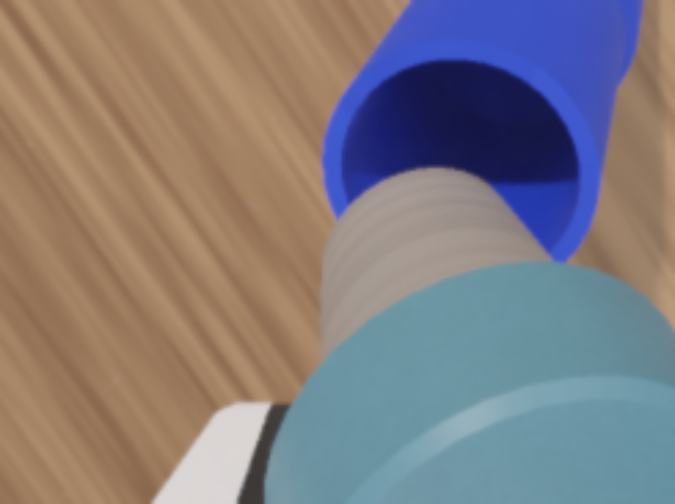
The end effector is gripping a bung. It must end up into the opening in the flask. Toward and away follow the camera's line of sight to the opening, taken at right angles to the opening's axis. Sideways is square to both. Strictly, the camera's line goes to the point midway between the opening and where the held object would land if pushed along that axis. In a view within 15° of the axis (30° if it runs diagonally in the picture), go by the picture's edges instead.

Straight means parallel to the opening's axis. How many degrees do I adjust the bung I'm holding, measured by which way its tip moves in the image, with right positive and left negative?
24.9°

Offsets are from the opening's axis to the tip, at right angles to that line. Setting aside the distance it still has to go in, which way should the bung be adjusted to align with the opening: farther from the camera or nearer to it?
Nearer

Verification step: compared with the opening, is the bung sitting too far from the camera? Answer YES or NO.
YES
